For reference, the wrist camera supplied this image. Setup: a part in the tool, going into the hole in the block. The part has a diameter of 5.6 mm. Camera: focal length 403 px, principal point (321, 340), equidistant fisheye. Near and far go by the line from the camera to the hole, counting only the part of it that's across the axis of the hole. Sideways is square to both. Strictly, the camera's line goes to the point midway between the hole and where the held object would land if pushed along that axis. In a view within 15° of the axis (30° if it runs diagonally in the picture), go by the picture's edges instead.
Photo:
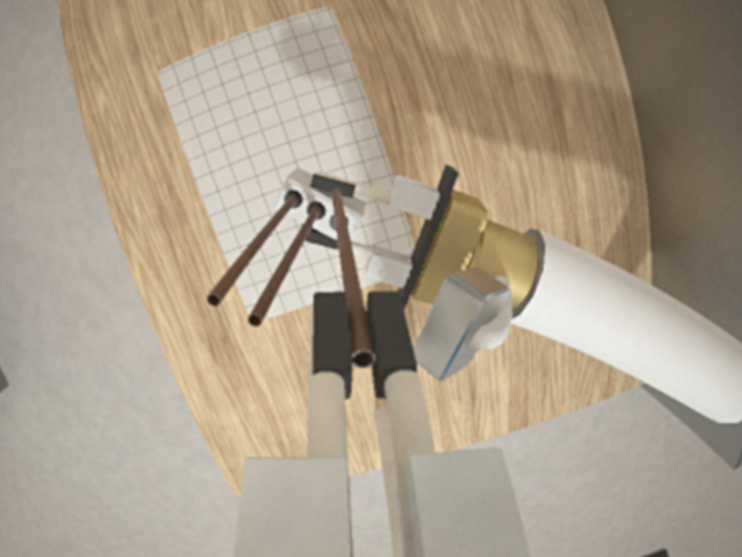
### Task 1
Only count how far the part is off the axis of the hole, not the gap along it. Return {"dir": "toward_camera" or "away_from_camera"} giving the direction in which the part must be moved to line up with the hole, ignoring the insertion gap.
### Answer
{"dir": "away_from_camera"}
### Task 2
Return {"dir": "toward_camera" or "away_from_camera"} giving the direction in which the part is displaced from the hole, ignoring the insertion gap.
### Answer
{"dir": "toward_camera"}
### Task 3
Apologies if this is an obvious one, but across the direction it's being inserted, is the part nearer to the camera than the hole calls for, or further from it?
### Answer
nearer
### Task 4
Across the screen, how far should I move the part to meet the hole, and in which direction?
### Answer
9 mm to the right
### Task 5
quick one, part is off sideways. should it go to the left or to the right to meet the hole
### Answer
to the right
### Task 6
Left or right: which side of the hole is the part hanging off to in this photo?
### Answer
left
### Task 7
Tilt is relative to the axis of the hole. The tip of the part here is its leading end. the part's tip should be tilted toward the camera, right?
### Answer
yes
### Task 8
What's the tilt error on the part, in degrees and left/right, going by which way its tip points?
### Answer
8° left
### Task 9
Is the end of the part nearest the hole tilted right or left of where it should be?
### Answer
left
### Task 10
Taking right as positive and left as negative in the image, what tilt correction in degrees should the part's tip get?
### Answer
8°
